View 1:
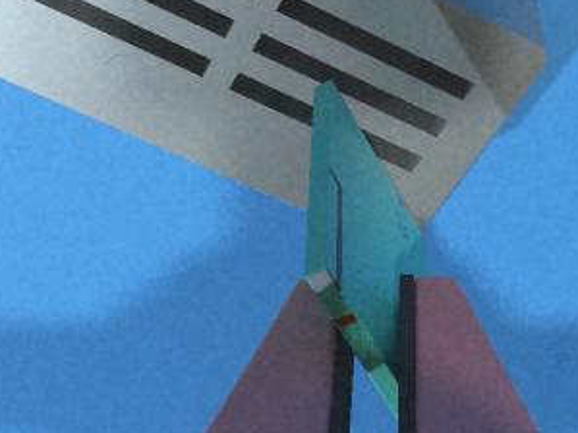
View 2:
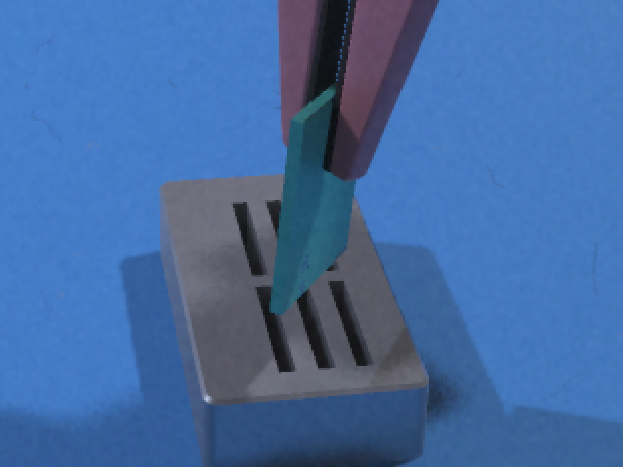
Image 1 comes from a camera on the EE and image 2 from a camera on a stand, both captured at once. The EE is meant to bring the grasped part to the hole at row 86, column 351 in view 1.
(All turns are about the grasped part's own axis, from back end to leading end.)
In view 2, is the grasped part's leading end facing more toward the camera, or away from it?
Away

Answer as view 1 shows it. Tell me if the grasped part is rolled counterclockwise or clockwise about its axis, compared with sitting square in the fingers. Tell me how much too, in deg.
25° counterclockwise

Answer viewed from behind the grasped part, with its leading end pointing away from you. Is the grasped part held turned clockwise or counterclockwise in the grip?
Counterclockwise
